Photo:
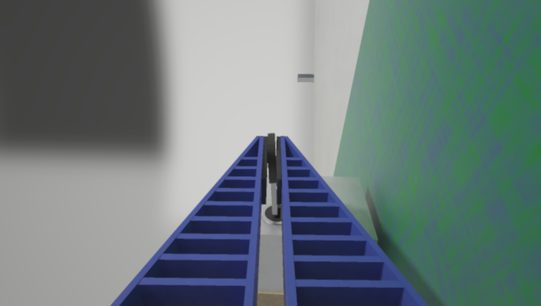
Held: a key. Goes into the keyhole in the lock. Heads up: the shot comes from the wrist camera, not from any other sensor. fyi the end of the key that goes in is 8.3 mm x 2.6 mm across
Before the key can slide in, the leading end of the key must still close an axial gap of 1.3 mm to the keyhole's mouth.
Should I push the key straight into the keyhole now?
No. Tilt the key's rear end 2 degrees right, pivoting on its leading end. Roll it 4 degrees clockwise, as seen from its rear end. Shift the key 0.0015 m right and 0.0025 m away from the camera. Then push it straight in.

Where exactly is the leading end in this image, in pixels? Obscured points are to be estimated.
[275, 214]

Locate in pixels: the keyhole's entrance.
[277, 212]

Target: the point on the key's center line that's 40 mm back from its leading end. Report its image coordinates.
[271, 146]

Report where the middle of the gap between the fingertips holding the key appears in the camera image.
[272, 147]

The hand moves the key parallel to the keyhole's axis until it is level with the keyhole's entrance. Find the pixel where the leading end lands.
[275, 215]

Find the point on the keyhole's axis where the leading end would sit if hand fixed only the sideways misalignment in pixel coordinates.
[277, 211]
